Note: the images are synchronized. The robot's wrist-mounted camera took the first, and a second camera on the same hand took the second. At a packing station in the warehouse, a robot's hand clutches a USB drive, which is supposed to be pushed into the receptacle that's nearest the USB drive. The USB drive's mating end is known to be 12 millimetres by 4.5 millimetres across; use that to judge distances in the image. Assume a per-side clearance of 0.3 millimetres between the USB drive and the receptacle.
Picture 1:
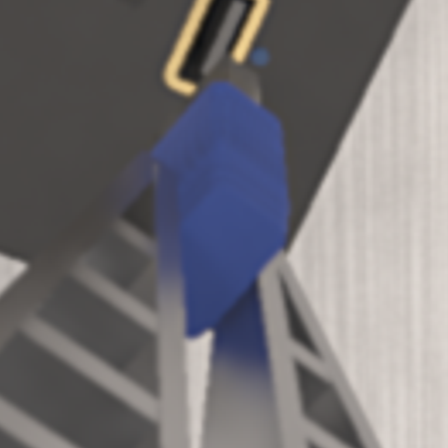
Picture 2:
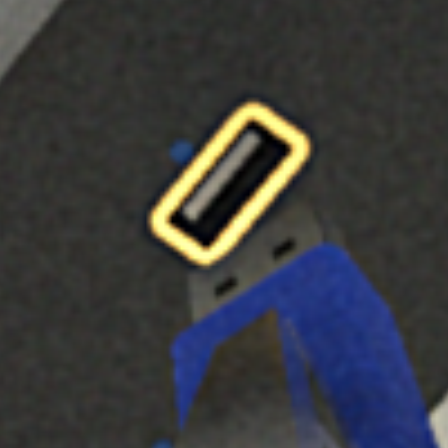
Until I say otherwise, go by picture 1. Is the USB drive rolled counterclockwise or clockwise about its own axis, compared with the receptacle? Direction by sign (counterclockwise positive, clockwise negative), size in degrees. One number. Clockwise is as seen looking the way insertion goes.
-16

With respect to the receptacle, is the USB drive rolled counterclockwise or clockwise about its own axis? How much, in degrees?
Clockwise, 16°

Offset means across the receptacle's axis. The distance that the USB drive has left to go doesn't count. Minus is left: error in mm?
-0.8 mm

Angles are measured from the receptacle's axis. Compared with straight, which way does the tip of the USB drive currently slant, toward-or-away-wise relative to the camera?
Away from the camera

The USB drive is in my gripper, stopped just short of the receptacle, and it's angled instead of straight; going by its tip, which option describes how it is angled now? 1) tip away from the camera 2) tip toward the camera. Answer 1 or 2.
1

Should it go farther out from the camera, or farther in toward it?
Farther in toward the camera, 1.0 mm.

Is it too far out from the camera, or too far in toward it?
Too far out from the camera, 1.0 mm.
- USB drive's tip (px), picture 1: (206, 105)
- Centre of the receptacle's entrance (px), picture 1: (216, 38)
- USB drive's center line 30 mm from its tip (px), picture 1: (206, 235)
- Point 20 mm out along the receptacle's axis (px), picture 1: (214, 112)
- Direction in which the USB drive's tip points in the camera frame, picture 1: [-0.05, -0.31, 0.95]
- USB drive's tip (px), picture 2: (264, 255)
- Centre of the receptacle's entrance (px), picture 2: (229, 184)
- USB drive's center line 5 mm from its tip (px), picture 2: (270, 285)
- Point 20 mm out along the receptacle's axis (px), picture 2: (256, 287)
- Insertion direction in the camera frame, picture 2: [0.01, -0.26, 0.97]
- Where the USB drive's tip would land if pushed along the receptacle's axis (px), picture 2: (241, 176)
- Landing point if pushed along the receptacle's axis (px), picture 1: (208, 46)
